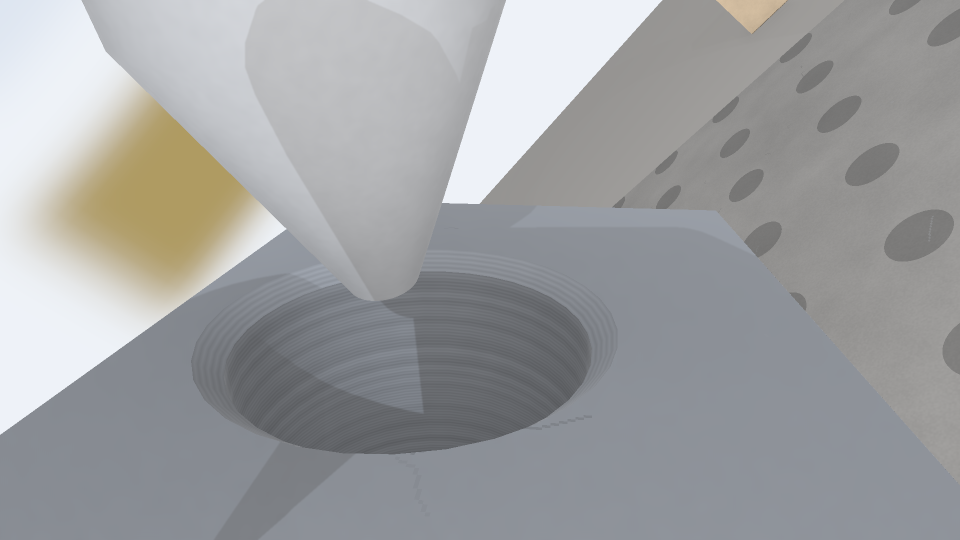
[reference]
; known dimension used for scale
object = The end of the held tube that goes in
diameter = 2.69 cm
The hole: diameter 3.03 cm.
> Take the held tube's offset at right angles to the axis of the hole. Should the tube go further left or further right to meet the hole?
right

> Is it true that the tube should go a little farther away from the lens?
No

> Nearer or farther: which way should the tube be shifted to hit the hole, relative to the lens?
Nearer

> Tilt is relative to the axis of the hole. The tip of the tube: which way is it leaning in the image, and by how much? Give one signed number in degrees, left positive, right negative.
-7°

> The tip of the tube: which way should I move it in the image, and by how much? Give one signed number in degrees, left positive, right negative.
7°

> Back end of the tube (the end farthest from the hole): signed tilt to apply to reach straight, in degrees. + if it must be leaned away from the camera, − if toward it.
14°

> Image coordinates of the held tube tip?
[383, 277]

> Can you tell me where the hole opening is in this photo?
[412, 318]

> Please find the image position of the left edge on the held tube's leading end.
[348, 283]

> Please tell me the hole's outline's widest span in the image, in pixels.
372

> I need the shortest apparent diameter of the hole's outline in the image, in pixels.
174

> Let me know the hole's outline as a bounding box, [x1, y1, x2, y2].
[221, 255, 592, 432]

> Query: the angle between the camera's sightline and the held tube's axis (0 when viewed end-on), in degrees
54

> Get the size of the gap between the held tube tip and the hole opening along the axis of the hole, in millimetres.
1.1

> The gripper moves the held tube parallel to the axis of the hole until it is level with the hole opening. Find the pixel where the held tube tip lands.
[384, 288]

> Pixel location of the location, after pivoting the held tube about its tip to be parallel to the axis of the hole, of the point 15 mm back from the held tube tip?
[371, 114]

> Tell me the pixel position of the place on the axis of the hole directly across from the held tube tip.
[411, 307]
